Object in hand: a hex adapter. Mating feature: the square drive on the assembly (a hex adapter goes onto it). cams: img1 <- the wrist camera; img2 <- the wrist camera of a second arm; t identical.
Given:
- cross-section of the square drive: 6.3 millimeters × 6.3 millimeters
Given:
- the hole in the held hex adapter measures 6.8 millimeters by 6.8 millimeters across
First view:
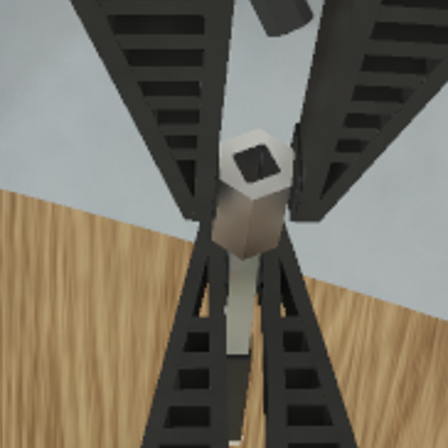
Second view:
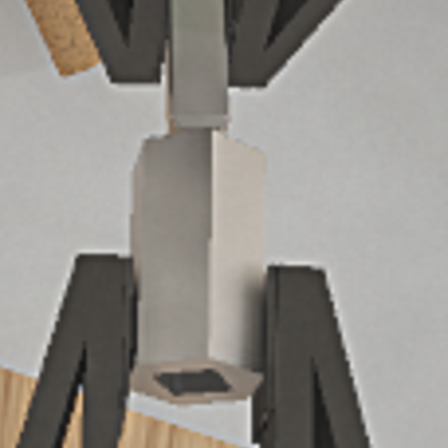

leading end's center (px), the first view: (245, 227)
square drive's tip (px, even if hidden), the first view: (245, 233)
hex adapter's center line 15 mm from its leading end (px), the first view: (251, 190)
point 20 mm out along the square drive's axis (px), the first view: (249, 187)
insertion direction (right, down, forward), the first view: [0.01, 0.21, 0.98]
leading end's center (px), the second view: (198, 159)
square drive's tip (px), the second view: (197, 137)
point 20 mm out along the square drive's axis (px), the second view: (202, 309)
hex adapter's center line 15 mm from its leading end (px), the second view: (195, 290)
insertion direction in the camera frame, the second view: [0.00, -0.95, 0.31]
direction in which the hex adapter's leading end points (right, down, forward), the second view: [0.04, -0.96, 0.29]
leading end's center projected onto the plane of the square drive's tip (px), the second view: (197, 137)
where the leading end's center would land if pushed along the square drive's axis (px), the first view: (245, 233)

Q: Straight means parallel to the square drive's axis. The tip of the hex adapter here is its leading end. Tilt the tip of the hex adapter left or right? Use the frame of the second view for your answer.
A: Left

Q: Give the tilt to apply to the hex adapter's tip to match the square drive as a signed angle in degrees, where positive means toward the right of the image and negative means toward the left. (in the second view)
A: -2°

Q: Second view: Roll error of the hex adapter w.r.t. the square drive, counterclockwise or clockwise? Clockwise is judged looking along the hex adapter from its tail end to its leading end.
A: counterclockwise
